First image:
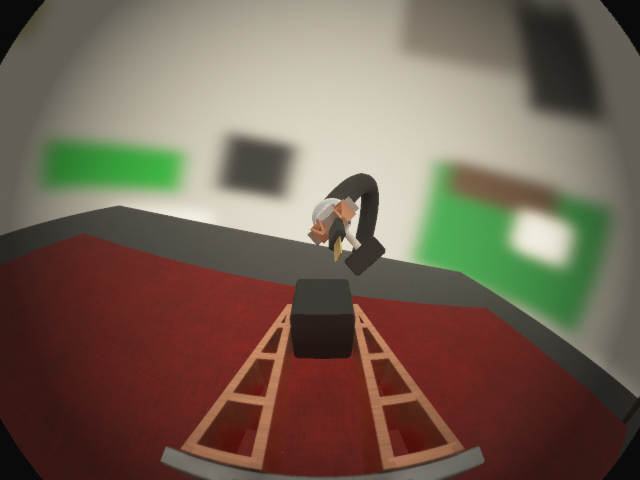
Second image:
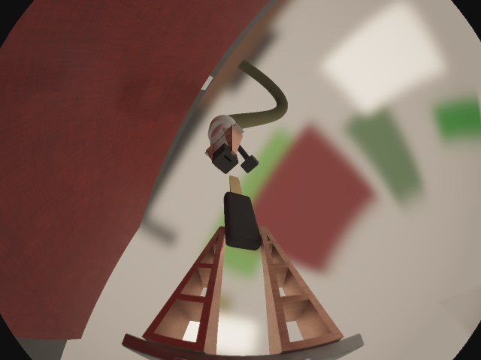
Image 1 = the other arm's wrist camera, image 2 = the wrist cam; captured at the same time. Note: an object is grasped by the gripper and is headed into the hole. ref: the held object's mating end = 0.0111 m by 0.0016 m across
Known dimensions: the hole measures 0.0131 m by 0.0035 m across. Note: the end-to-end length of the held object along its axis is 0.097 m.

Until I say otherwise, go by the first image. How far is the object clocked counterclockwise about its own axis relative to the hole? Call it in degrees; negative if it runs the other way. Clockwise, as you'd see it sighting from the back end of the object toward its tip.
26
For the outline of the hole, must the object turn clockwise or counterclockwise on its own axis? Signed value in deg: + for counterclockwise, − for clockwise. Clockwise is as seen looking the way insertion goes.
-26
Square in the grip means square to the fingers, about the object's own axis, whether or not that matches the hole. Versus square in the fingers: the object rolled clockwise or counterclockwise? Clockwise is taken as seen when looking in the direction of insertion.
clockwise
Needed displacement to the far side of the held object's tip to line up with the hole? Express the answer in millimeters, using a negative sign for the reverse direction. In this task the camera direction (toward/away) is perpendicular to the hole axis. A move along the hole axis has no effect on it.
-1.5
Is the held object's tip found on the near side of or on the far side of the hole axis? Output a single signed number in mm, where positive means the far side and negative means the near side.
1.5
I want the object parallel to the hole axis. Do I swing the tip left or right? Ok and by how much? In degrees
1 deg right
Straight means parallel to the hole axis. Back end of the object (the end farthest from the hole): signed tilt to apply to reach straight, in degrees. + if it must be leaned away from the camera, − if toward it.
-3°
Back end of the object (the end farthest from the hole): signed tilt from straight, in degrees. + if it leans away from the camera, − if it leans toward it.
3°
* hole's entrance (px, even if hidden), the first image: [334, 303]
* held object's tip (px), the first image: [338, 257]
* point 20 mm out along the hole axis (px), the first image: [332, 284]
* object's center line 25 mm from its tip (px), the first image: [337, 247]
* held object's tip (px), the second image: [233, 176]
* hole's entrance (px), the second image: [227, 158]
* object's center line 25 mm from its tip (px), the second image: [235, 188]
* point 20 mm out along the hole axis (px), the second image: [228, 164]
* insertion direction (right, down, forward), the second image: [-0.12, -0.51, 0.85]
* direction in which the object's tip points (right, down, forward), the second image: [-0.11, -0.46, 0.88]
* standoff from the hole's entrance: 61.0 mm
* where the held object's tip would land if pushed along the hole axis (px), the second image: [230, 155]
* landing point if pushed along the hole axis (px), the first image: [345, 304]
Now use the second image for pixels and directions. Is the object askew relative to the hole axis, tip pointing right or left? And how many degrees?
0 deg
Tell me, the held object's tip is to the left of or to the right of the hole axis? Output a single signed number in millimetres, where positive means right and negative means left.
4.5
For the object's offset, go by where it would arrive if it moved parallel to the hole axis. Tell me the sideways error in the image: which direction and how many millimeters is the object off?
Right, 4.5 mm
